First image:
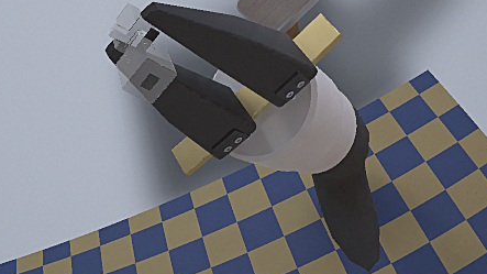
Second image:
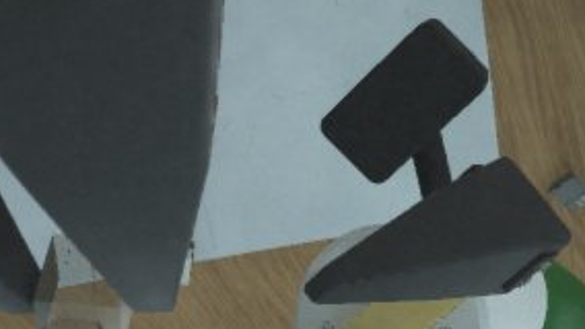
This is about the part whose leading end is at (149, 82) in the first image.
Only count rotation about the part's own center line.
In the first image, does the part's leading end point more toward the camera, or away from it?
toward
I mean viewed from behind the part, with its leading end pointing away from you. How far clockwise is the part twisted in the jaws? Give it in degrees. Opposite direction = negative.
7.7
